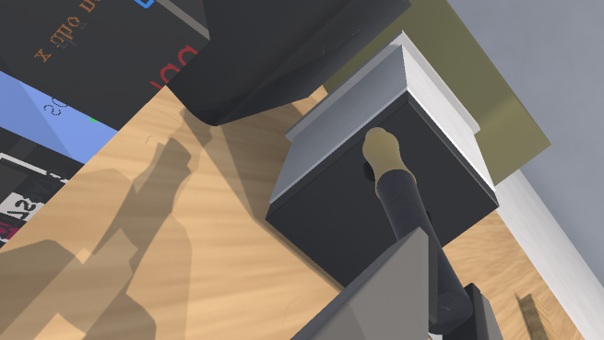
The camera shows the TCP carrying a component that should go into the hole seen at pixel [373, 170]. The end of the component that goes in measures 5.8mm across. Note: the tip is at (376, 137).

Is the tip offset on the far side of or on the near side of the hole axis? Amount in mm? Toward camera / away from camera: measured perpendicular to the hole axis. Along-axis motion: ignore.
13.4 mm to the near side
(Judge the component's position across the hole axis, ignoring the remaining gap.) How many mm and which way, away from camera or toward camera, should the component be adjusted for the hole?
13.4 mm away from the camera.
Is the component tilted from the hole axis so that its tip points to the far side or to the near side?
Near side
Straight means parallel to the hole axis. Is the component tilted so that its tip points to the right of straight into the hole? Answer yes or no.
no
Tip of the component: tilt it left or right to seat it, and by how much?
Right by 9.6°
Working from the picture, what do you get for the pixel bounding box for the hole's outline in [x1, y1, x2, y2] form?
[361, 159, 385, 181]
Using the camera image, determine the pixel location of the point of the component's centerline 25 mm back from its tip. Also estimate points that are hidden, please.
(394, 183)
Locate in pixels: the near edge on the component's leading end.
(377, 126)
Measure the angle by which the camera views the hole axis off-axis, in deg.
24.2
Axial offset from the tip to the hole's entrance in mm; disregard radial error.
9.8 mm
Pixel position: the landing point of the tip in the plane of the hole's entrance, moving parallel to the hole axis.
(377, 124)
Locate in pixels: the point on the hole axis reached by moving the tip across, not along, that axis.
(373, 186)
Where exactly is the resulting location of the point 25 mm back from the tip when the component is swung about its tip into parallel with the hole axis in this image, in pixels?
(375, 180)
